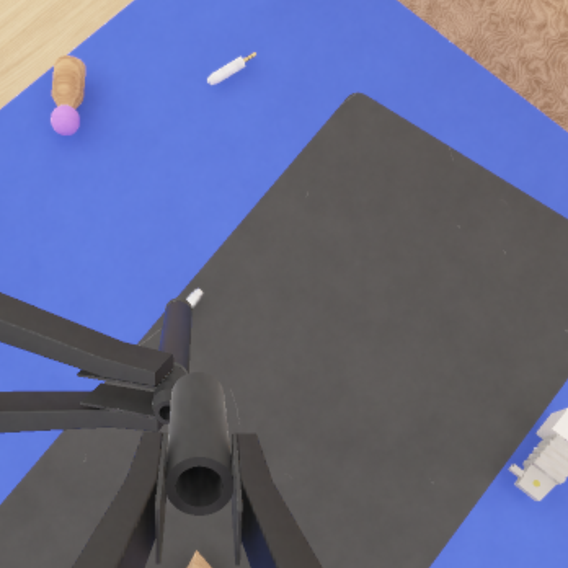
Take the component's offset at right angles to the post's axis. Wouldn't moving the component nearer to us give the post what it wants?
No
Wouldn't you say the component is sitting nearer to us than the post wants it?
Yes
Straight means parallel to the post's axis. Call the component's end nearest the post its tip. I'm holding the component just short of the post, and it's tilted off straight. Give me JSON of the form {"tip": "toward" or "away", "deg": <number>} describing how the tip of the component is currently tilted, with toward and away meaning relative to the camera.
{"tip": "away", "deg": 2}
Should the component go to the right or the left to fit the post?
It should go to the left.
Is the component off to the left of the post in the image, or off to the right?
It's off to the right.
